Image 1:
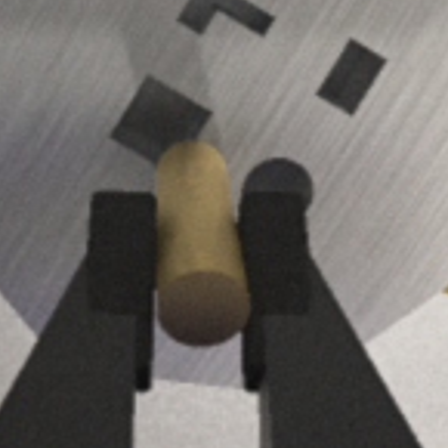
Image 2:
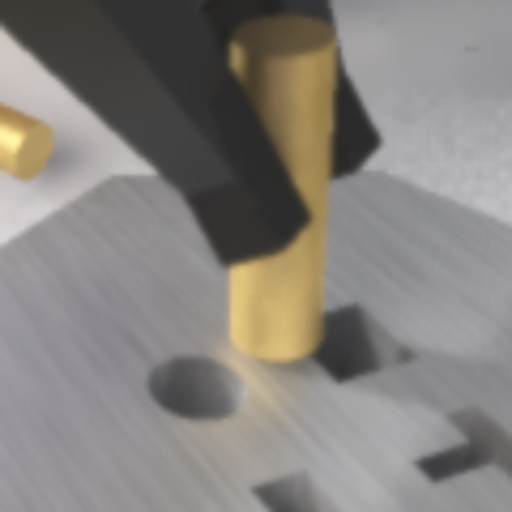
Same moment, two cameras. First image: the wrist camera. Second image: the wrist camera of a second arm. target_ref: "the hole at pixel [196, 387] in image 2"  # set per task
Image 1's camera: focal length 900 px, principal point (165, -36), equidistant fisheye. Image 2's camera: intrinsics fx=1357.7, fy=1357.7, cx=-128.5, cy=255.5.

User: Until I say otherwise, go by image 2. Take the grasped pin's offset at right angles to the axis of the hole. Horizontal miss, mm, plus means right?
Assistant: 8.0 mm

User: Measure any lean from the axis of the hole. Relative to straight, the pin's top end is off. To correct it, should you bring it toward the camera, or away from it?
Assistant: toward

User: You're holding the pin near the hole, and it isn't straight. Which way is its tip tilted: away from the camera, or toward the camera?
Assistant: toward

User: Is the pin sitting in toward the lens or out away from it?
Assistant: out

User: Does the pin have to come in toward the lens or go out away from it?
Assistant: in

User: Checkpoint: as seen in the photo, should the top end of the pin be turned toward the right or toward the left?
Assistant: right

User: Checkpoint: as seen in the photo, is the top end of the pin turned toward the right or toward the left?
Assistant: left

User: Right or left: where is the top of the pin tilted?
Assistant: left
